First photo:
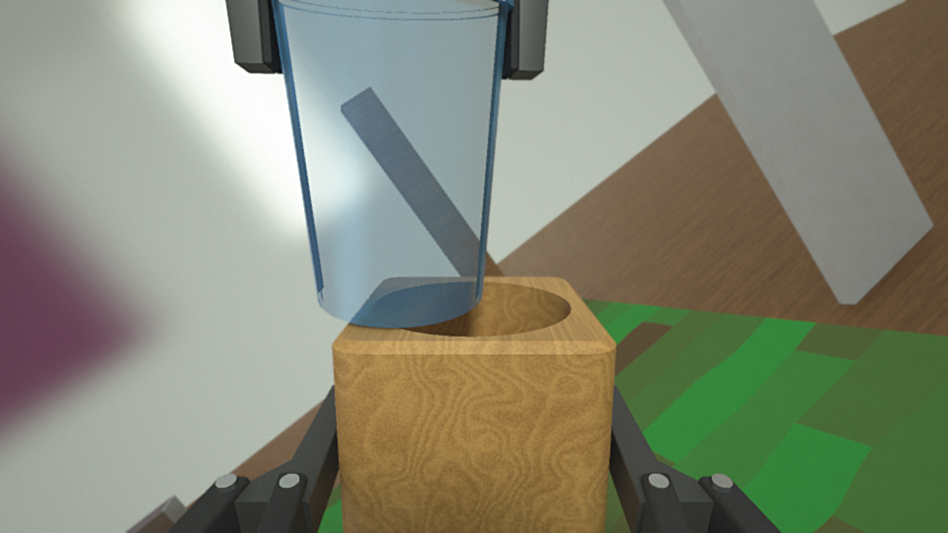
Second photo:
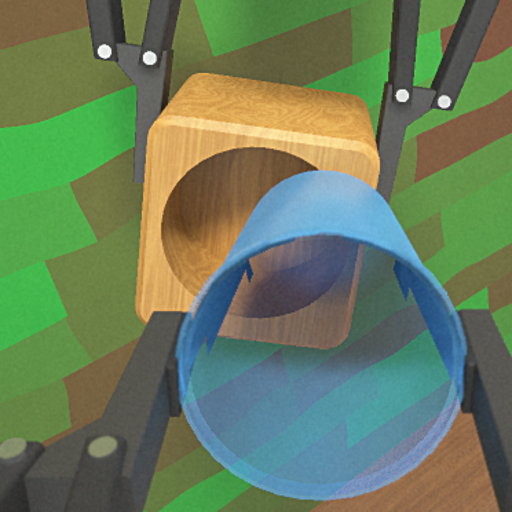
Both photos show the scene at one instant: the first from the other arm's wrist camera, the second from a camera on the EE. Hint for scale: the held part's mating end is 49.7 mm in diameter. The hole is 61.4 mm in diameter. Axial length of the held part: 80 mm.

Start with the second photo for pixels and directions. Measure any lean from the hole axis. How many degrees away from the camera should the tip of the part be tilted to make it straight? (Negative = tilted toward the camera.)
-8°
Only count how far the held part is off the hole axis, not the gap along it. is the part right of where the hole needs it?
yes
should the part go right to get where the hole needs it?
no
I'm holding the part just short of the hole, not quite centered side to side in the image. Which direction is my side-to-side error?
Rightward.
